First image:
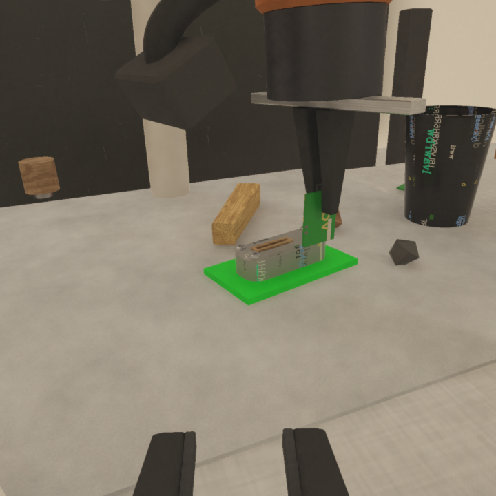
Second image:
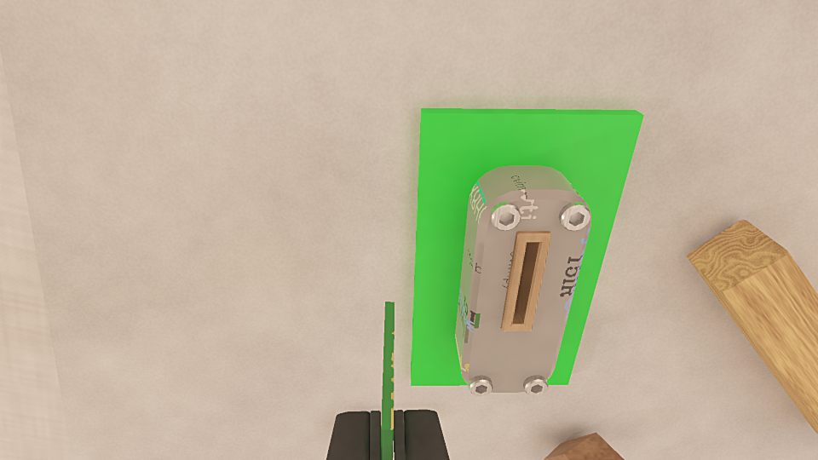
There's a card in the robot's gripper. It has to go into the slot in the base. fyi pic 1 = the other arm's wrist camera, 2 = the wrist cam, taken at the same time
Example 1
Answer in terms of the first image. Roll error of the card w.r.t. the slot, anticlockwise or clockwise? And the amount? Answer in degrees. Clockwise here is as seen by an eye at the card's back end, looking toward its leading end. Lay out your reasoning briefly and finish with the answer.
Across its leading end, its midline runs from [302, 247] to [332, 238]
Matched to the slot, that would run from [303, 247] to [332, 238]
So it's rolled about 0°
Answer: 0°

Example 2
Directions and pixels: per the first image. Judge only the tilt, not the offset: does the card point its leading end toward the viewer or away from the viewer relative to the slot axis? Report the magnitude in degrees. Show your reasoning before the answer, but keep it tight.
If it were straight, the card would be seen about 68° from end-on
It's seen about 68° from end-on
Its back end leans 68 - 68 = 0°
Answer: 0°

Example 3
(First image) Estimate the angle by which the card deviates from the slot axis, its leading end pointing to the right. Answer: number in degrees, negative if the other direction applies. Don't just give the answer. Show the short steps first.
Leading end at [318, 242]
20 mm back along its center line: [320, 210]
If it were straight, that would be at [319, 210]
The difference has a component of 1.0 px to the right
At about 1.74 px/mm, that's 1.0 / 1.74 = 0.6 mm
Its back end leans asin(0.6 / 20) = 2° that way, so its leading end points to the left
Answer: -2

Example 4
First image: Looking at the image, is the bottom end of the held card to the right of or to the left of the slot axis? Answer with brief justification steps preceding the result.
Leading end at [318, 242], slot at [272, 243]
Gap along the axis ≈ 8.8 mm
Pushed straight in, it lands at [317, 256]
Its miss has a component of 45.4 px to the right
Scale that way ≈ 1.6 px/mm
Offset = 45.4 / 1.6 = 28.4 mm
Answer: Right

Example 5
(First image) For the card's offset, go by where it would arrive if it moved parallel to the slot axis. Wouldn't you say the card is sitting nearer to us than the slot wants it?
Yes

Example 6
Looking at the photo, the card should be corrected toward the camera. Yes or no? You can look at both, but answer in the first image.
No

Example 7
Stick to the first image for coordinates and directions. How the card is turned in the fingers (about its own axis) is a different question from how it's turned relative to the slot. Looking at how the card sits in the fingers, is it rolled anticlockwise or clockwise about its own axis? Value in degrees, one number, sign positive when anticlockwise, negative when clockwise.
-1
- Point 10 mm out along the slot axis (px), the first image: [272, 229]
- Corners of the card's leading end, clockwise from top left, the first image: [301, 246], [331, 238], [334, 239], [304, 247]
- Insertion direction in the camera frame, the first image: [0.03, 0.91, 0.40]
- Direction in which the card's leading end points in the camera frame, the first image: [0.00, 0.92, 0.40]
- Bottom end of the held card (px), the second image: [389, 340]
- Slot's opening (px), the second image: [525, 286]
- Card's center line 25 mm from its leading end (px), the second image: [387, 435]
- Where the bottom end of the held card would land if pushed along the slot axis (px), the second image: [389, 315]
